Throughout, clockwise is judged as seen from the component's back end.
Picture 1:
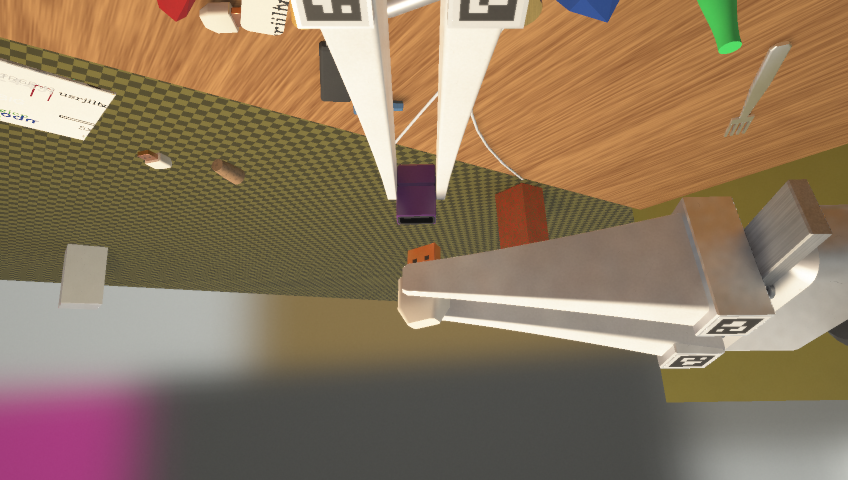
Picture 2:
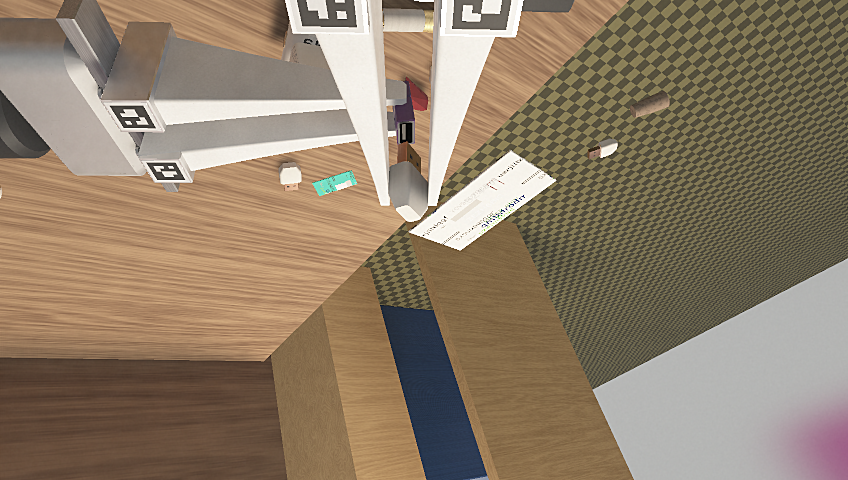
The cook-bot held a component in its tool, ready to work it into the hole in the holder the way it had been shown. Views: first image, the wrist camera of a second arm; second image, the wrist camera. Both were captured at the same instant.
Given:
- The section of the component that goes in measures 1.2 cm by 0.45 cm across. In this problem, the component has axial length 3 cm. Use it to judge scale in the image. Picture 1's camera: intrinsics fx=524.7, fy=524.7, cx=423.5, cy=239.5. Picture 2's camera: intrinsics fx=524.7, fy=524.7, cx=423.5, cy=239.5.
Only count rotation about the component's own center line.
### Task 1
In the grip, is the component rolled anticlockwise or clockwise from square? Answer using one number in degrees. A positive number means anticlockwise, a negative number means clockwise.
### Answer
+29
